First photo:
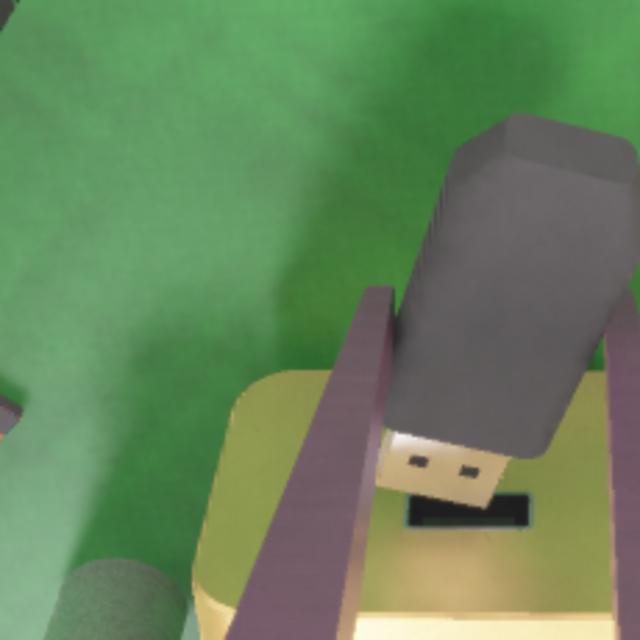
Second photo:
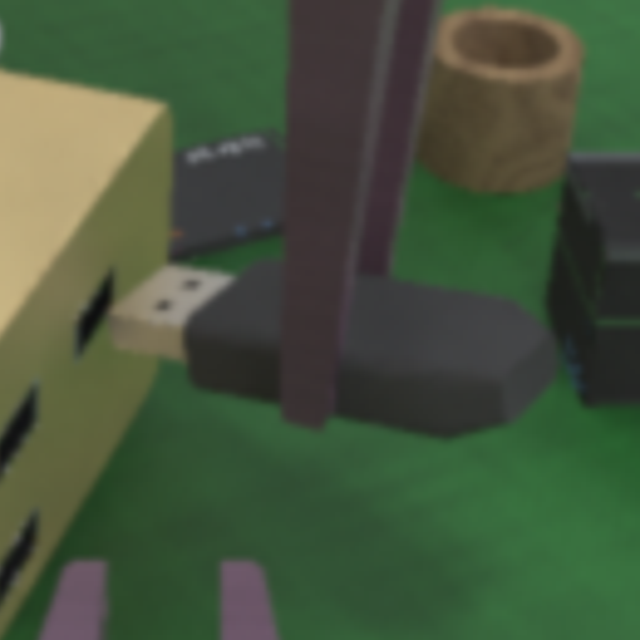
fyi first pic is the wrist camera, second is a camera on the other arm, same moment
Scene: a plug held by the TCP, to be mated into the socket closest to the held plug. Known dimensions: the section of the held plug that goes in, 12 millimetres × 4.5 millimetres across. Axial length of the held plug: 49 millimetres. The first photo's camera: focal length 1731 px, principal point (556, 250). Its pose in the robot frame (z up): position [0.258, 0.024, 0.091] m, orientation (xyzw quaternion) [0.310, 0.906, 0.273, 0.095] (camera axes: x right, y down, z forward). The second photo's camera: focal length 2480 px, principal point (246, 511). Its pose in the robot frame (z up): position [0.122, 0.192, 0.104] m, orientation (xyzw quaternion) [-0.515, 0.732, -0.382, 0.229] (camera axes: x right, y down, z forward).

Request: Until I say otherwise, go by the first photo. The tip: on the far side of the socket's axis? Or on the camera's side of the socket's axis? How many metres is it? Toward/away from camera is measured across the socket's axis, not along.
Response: far side, 0.0004 m
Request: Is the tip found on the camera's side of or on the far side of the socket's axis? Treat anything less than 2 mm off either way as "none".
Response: none
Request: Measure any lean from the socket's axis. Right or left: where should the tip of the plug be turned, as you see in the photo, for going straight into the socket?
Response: right
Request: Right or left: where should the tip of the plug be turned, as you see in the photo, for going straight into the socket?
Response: right
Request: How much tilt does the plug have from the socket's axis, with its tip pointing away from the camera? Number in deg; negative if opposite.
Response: +14
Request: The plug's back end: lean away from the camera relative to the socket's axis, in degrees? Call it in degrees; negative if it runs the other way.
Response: -14
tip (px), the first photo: (432, 480)
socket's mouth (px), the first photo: (468, 510)
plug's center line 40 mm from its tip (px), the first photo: (540, 222)
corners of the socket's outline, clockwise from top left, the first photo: (410, 493), (529, 494), (528, 527), (406, 527)
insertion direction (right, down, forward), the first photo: [-0.01, 0.83, 0.55]
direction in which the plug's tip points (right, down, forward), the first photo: [-0.29, 0.66, 0.70]
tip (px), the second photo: (139, 305)
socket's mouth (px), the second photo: (94, 313)
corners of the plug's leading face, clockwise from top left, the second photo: (104, 311), (166, 263), (173, 299), (111, 347)
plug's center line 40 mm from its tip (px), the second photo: (450, 363)
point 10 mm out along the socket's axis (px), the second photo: (180, 332)
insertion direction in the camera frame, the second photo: [-0.96, -0.22, 0.20]
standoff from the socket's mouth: 0.0040 m
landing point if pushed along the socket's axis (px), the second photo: (105, 298)
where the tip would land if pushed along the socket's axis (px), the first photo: (433, 509)
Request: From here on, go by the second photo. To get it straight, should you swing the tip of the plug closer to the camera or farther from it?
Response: closer
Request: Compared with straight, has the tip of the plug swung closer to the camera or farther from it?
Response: farther
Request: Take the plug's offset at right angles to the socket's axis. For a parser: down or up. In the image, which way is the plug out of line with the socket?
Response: up
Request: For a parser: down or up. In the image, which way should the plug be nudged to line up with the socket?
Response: down
